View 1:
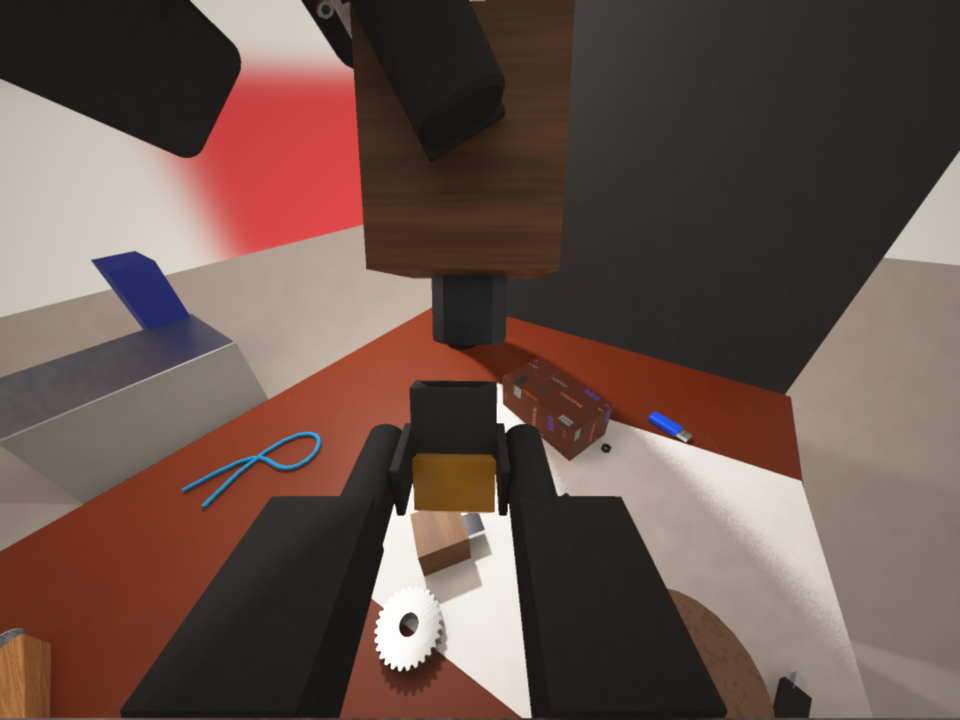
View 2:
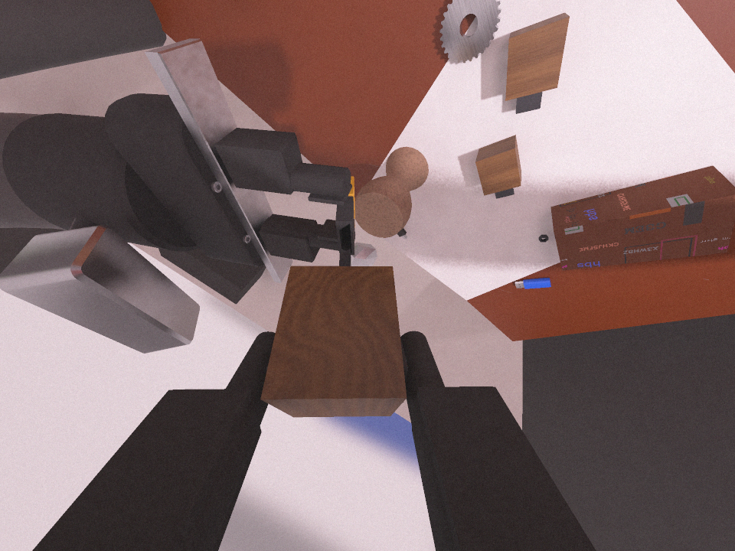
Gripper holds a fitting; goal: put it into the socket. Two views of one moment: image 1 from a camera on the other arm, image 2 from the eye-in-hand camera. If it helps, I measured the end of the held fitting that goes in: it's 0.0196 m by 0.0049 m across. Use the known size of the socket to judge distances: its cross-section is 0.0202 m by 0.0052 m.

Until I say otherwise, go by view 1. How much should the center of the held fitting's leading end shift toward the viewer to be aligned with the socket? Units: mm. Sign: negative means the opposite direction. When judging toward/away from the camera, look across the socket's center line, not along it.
0.0

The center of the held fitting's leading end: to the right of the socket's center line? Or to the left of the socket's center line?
Right

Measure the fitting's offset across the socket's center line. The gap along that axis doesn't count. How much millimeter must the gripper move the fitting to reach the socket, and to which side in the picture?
3.6 mm to the left

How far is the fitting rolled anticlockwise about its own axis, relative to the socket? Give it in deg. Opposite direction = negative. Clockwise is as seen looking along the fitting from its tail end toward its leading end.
-1.1
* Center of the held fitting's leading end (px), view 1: [468, 343]
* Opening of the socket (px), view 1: [454, 384]
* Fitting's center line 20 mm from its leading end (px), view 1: [468, 263]
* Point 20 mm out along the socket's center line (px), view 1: [454, 309]
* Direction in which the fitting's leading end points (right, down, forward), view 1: [-0.01, 0.98, 0.21]
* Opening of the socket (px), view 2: [345, 239]
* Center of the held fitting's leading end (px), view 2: [345, 262]
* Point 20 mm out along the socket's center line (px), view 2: [343, 272]
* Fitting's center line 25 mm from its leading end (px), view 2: [343, 310]
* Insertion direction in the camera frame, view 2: [-0.01, -0.80, 0.60]
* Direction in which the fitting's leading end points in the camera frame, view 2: [-0.01, -0.80, 0.60]
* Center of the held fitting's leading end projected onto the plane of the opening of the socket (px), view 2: [346, 244]
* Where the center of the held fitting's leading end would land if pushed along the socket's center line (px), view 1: [468, 384]

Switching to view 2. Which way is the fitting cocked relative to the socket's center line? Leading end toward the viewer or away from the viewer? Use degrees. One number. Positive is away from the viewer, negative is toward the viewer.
0.0
